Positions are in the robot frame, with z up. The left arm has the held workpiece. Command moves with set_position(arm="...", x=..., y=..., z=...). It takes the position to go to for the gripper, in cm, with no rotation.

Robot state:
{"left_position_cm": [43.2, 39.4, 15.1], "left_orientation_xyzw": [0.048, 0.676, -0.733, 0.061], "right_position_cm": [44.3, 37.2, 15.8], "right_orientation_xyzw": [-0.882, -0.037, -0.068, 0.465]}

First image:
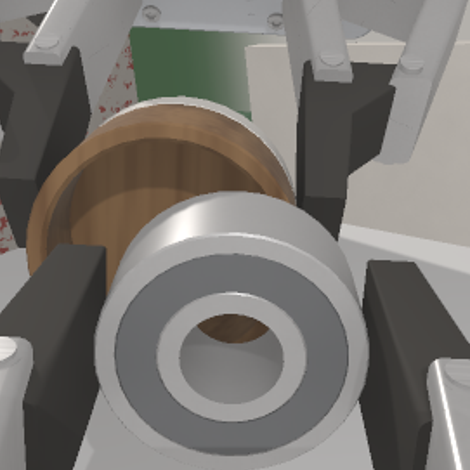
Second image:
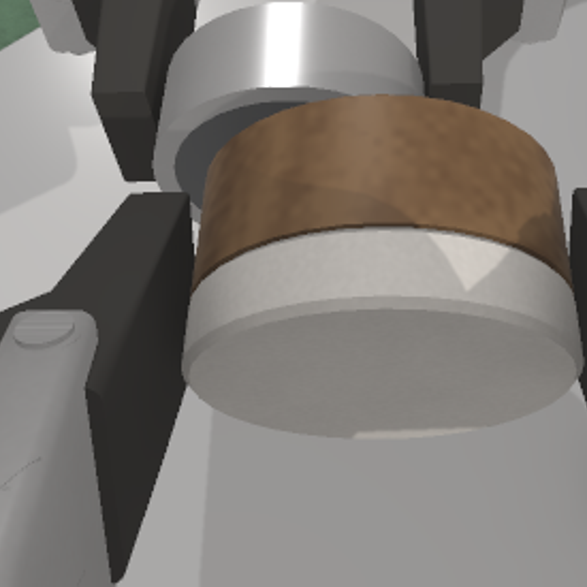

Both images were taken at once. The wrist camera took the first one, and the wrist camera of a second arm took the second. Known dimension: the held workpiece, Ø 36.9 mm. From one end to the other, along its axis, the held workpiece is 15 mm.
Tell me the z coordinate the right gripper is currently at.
15.8

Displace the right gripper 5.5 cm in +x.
set_position(arm="right", x=49.8, y=37.2, z=15.8)
